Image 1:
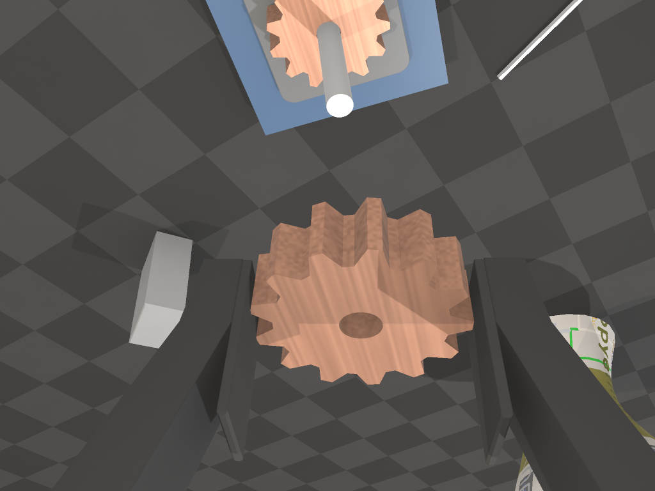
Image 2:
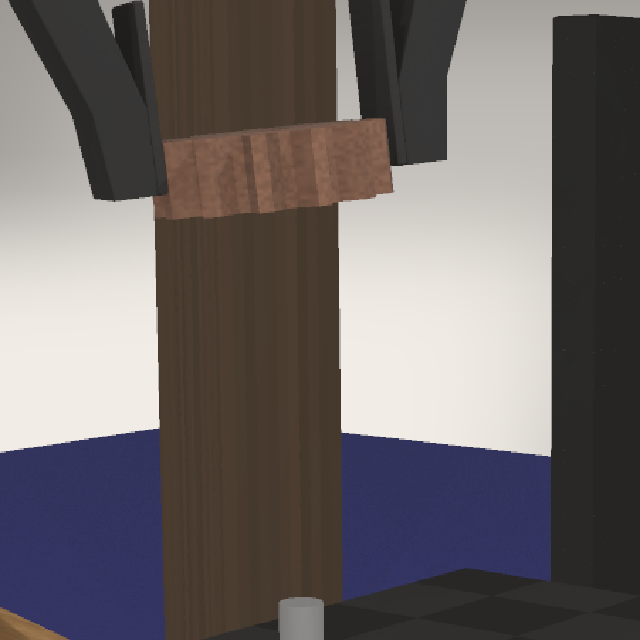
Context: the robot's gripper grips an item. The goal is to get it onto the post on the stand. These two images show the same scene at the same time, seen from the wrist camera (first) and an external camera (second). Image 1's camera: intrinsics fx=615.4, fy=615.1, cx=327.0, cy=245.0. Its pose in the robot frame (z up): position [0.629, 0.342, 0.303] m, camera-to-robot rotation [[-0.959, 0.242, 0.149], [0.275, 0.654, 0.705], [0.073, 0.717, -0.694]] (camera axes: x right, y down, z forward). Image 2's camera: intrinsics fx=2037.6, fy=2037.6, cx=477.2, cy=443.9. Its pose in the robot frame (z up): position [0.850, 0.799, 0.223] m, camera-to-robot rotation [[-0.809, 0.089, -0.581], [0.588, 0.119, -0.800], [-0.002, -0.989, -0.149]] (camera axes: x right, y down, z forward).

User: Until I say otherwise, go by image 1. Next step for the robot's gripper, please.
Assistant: Swing the item's rear end 6° right, pivoting on its leading end. Move the item 1.3 mm right and 7.0 mm away from the camera. Then slide it straight on.
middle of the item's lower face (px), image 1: (360, 274)
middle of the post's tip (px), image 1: (340, 105)
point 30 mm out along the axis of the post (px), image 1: (348, 163)
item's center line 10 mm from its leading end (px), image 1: (360, 309)
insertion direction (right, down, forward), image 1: [-0.07, -0.72, 0.69]
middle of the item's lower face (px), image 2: (275, 203)
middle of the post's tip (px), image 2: (300, 602)
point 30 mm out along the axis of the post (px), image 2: (298, 454)
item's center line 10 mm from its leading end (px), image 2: (268, 153)
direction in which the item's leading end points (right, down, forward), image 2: [0.10, 0.98, 0.19]
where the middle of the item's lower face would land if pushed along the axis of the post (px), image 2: (281, 596)
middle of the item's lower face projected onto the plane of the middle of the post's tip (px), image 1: (333, 87)

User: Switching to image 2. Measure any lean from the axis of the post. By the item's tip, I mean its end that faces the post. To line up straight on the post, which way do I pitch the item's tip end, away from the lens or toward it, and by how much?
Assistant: Toward the lens, 2°

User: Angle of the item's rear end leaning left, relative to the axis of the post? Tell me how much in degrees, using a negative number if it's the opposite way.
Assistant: 6

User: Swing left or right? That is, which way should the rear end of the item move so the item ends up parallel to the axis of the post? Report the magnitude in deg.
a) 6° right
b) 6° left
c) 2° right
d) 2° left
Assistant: a
